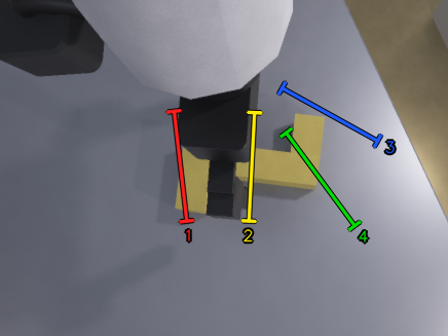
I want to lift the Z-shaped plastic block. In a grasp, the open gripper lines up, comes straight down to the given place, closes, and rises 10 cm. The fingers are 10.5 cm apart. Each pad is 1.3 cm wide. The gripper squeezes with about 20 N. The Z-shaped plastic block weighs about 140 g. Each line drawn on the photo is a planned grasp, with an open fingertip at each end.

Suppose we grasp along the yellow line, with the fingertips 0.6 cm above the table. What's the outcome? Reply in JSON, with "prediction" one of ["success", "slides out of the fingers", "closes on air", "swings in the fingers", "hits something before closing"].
{"prediction": "success"}
